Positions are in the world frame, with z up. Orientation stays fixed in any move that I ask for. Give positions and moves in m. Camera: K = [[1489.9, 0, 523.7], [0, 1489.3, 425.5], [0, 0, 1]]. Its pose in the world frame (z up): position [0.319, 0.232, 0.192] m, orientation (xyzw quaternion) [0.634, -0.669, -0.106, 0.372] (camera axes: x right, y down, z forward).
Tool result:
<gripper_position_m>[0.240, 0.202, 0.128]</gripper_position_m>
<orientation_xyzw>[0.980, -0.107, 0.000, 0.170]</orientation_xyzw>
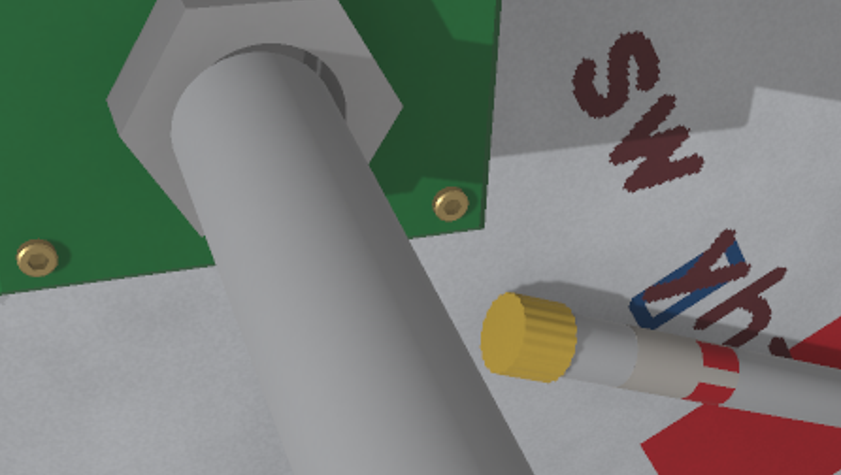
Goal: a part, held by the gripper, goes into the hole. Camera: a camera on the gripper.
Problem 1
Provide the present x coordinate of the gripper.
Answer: 0.240 m
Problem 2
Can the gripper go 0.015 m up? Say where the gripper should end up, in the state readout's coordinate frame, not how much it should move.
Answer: [0.240, 0.202, 0.143]
